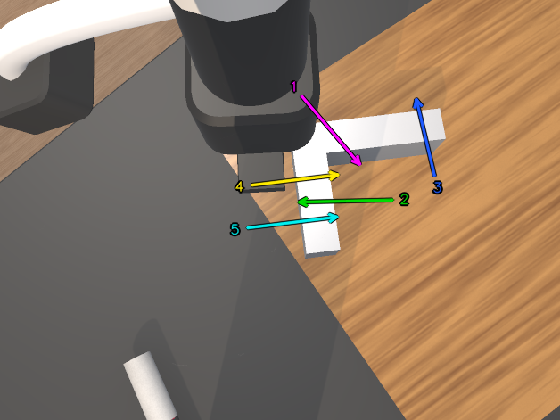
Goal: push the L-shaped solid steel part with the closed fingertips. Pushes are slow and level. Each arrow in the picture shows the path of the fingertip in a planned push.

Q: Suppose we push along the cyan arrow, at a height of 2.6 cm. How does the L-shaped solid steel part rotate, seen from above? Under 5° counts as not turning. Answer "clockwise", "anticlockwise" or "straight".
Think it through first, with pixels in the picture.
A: The push goes from (247, 227) to (336, 217).
In the picture, it goes mostly right.
The center of mass is at (345, 165). Projected to the push's height, it's at (347, 161).
The push's line passes below the center of mass.
Pushing right, below the center of mass, turns it counterclockwise.
Answer: anticlockwise
